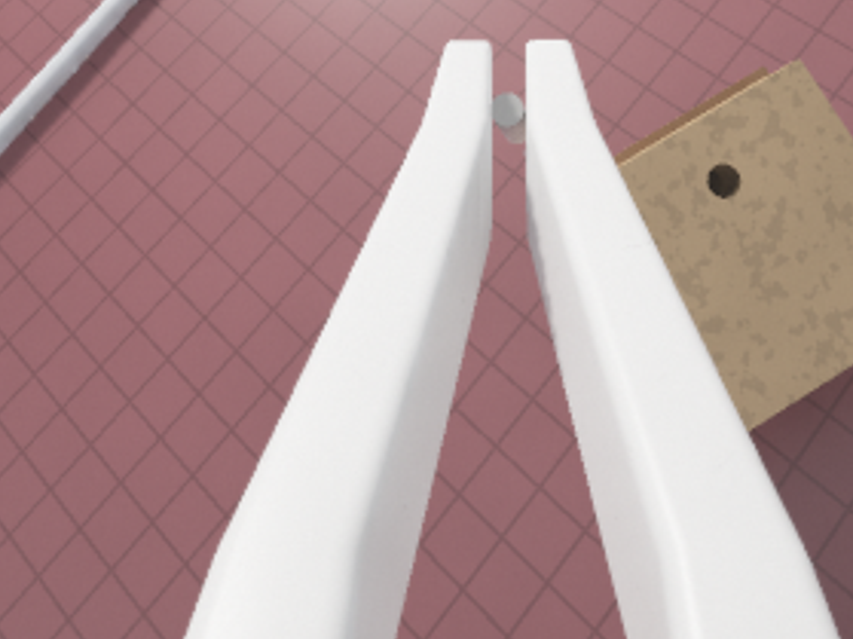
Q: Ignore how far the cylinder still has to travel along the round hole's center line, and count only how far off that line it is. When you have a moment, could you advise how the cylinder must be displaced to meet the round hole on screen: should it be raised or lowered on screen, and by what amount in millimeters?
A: Lowered, 8.1 mm

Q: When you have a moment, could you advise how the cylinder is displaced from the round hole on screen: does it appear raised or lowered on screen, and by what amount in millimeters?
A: Raised, 8.1 mm

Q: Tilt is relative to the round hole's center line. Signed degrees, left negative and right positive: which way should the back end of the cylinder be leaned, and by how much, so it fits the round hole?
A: +3°

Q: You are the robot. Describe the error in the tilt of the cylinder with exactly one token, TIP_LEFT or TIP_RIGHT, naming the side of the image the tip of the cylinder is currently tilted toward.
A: TIP_RIGHT

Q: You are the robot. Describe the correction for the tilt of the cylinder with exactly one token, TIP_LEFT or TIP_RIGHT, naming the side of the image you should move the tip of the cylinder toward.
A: TIP_LEFT

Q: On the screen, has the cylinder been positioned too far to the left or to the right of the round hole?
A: It has been positioned too far to the left.
